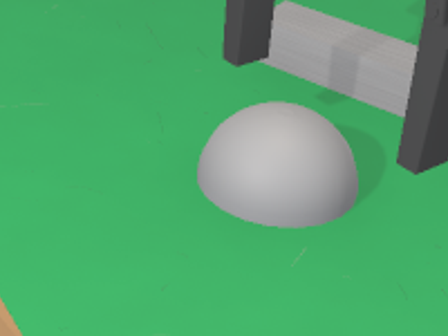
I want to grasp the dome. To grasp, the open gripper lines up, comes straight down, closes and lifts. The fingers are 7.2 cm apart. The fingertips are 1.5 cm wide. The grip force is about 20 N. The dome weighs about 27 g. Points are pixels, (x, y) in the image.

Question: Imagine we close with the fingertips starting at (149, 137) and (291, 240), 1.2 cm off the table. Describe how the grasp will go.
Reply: The fingers miss it, and close on air.
